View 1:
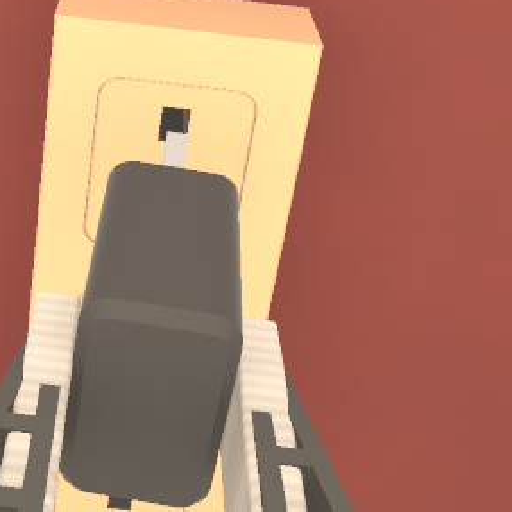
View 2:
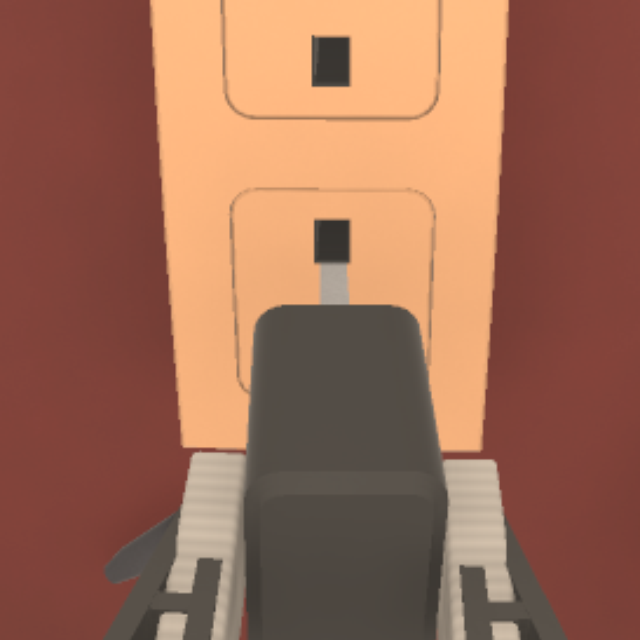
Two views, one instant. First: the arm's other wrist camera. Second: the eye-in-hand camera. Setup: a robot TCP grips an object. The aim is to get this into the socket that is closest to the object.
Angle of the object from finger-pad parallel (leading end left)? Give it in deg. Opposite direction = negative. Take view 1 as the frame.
-3
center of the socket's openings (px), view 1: (167, 171)
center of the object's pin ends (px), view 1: (167, 192)
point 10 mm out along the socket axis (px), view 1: (167, 196)
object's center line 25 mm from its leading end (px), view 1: (160, 269)
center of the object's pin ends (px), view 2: (331, 339)
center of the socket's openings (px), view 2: (332, 300)
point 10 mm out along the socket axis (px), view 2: (330, 332)
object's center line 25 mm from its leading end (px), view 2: (336, 432)
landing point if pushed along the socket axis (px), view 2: (333, 305)
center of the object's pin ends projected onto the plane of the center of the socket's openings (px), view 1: (167, 166)
